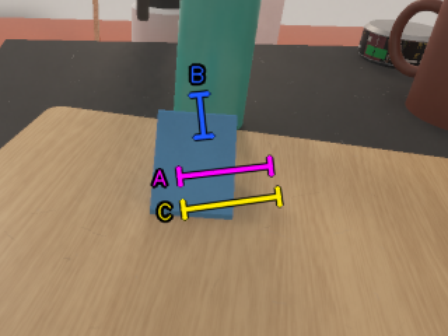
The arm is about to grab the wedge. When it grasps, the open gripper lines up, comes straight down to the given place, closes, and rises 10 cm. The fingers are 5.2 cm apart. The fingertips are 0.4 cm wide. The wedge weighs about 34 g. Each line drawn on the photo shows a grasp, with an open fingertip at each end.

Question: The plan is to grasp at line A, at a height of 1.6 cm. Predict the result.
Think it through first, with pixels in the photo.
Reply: Open fingertips: (179, 176) and (270, 166)
Way in: a finger hits the wedge at (178, 174).
Answer: A finger hits the wedge on the way in.
